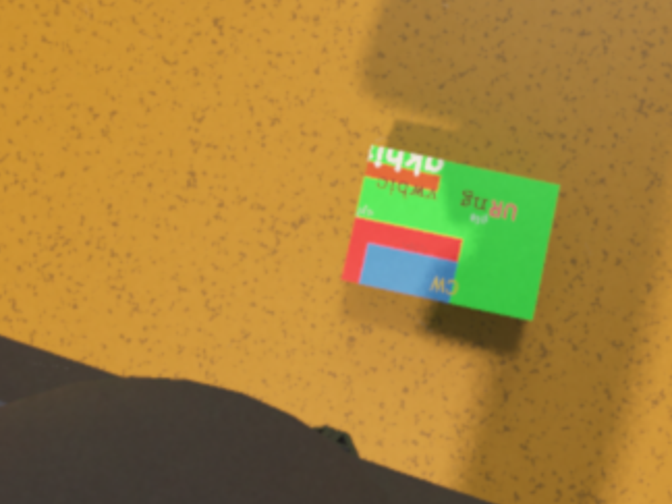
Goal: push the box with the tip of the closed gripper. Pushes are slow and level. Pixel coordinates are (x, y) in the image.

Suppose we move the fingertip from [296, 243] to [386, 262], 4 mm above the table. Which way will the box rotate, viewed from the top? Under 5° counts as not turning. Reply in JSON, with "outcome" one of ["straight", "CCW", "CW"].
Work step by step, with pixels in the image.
In the image, it goes mostly right.
The center of mass is at [453, 232].
The push's line passes below the center of mass.
Pushing right, below the center of mass, turns it counterclockwise.
Answer: {"outcome": "CCW"}
